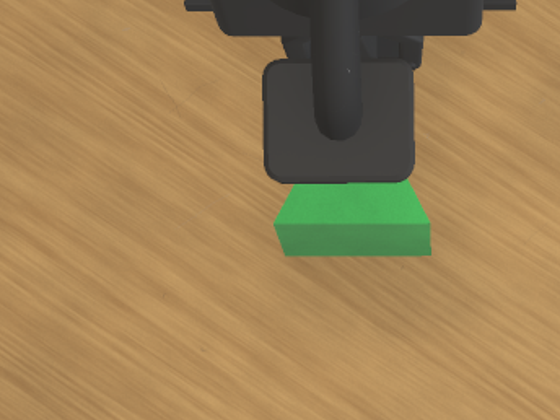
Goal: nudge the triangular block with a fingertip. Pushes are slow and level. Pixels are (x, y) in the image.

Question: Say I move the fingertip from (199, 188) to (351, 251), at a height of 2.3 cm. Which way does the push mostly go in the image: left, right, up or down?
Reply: right

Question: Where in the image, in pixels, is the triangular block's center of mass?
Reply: (355, 191)

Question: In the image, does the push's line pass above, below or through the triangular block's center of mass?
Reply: Below it

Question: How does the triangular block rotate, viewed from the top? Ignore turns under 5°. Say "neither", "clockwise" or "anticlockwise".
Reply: anticlockwise
